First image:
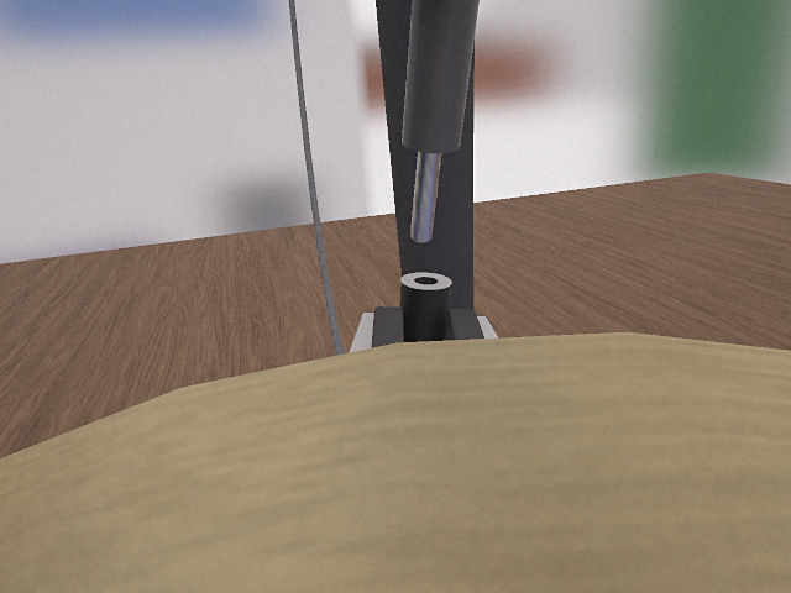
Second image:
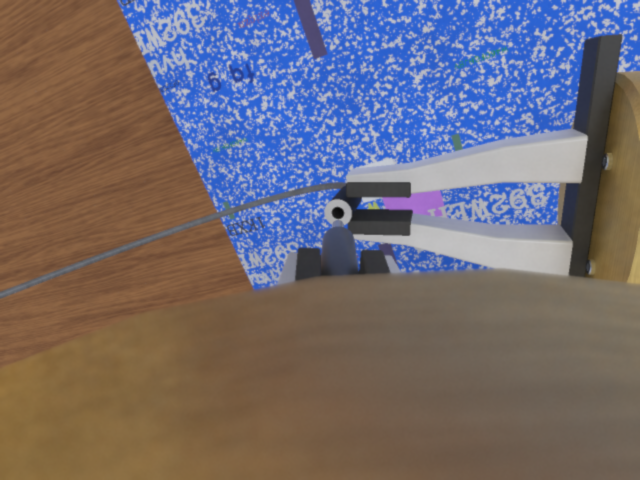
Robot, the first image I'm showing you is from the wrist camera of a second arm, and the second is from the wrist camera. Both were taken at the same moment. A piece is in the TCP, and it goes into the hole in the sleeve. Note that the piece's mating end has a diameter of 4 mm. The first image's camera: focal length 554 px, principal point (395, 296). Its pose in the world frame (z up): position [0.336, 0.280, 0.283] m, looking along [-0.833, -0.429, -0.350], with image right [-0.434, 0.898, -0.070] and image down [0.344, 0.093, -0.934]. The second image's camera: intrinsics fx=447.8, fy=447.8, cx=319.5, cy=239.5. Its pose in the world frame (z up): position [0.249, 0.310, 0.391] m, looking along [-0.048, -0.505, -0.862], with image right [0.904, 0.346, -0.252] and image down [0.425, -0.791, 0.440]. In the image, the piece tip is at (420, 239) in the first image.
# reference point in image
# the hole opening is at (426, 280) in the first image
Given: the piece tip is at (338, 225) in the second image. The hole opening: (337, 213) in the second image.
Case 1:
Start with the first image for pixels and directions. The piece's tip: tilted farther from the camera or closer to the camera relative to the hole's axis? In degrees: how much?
13° farther
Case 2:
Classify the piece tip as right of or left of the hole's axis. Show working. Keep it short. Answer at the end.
Tip at (420, 239), hole at (426, 280)
Gap along the axis ≈ 8.7 mm
Pushed straight in, it lands at (418, 283)
Its miss has a component of 7.6 px left
Scale that way ≈ 5.22 px/mm
Offset = 7.6 / 5.22 = 1.5 mm
Answer: left
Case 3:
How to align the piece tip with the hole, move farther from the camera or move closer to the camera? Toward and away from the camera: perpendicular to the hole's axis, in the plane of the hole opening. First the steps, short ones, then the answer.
The first image: tip at (420, 239), hole at (426, 280)
The second image: tip at (338, 225), hole at (337, 213)
Let g be the gap along the axis, d the offset away from the first image's camera, and s the offset to the right in the first image
s ≈ -1.5 mm
In the first image it looks 7.6 mm out along the axis: 0.94 g + 0.33 d = 7.6
In the second image it looks 2.4 mm across the axis (right is positive): -0.84 d - 0.55 s = 2.4
Solving: g = 8.7 mm, d = -1.9 mm
Answer: farther
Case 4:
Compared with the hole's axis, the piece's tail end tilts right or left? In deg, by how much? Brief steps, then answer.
Tip at (420, 239)
30 mm back along its center line: (438, 67)
If it were straight, that would be at (430, 63)
The difference has a component of 8.5 px right
At about 6.28 px/mm, that's 8.5 / 6.28 = 1.4 mm
Its tail end leans asin(1.4 / 30) = 3° that way, so its tip points left
Answer: 3° right
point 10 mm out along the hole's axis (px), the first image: (429, 230)
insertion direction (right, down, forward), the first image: [-0.04, 0.93, 0.36]
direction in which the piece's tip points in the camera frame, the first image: [-0.07, 0.83, 0.56]
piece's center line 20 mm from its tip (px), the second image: (338, 244)
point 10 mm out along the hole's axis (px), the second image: (331, 221)
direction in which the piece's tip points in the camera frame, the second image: [0.03, -0.31, 0.95]
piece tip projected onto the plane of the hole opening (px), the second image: (343, 217)
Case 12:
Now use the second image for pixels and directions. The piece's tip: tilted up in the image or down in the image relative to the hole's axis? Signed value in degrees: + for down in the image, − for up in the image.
+2
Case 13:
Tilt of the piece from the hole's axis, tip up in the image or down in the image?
down
